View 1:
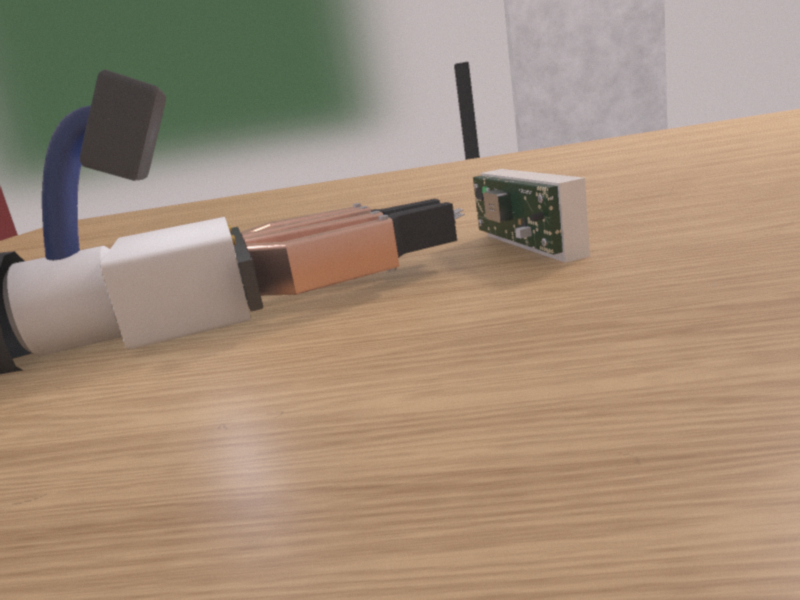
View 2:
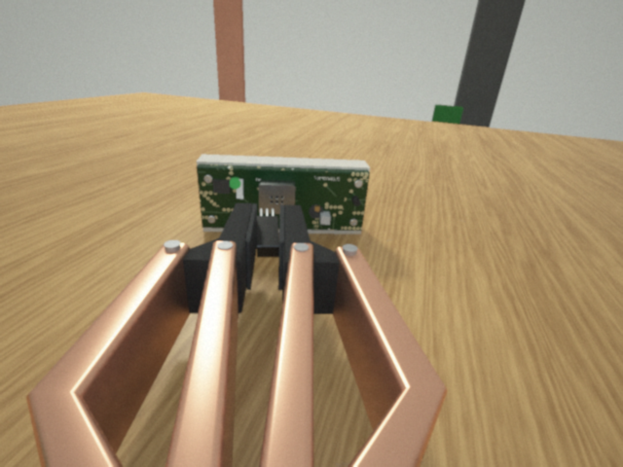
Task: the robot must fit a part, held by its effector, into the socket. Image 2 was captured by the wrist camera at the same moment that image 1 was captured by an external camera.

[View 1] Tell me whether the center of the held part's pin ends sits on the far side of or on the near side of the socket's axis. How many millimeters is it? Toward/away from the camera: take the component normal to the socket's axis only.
4 mm to the far side
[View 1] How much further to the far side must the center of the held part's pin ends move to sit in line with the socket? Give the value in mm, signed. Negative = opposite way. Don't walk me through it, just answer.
-4
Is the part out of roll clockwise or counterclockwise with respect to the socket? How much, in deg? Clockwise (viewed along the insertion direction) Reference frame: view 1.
1° clockwise
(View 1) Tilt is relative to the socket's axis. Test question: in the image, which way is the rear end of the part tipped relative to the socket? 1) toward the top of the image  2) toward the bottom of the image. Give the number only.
2
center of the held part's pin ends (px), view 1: (461, 211)
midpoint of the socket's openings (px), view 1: (491, 207)
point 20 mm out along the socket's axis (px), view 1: (457, 214)
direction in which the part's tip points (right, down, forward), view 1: [0.87, -0.44, 0.23]
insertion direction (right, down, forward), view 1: [0.94, -0.23, 0.25]
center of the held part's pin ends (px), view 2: (266, 212)
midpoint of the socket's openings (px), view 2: (276, 199)
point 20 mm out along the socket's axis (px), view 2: (276, 216)
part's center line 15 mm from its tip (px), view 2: (267, 233)
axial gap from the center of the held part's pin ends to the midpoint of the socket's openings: 16 mm
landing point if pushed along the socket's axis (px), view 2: (268, 198)
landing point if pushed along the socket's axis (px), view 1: (488, 205)
